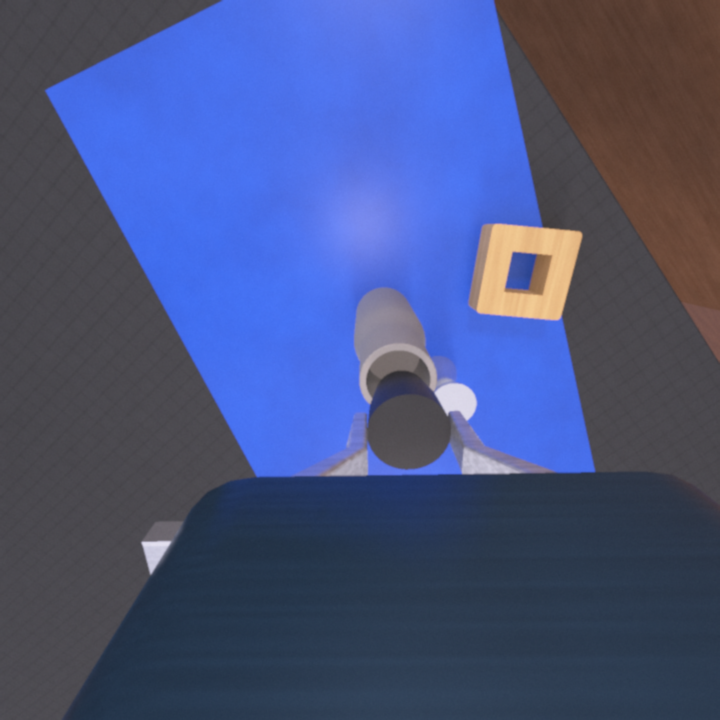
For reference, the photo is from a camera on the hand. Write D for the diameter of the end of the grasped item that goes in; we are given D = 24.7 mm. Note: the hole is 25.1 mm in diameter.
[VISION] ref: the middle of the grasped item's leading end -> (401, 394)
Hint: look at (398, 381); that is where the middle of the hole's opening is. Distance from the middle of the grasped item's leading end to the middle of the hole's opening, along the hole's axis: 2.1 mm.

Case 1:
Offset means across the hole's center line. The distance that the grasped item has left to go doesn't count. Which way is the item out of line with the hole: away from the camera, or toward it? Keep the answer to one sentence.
It is out of line away from the camera.
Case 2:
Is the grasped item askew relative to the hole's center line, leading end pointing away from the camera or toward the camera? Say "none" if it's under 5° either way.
none
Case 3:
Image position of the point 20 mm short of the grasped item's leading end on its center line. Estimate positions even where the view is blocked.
(405, 417)
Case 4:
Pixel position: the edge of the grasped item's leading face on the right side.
(426, 389)
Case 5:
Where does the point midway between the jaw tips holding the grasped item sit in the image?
(407, 425)
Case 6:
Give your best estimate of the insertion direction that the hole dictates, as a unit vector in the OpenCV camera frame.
[0.01, -0.32, 0.95]
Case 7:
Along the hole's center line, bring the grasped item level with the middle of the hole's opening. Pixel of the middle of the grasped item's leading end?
(400, 392)
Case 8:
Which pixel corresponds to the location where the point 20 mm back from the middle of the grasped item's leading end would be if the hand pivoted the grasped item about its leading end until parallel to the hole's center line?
(406, 418)
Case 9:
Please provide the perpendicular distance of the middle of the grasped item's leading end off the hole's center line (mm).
4.9
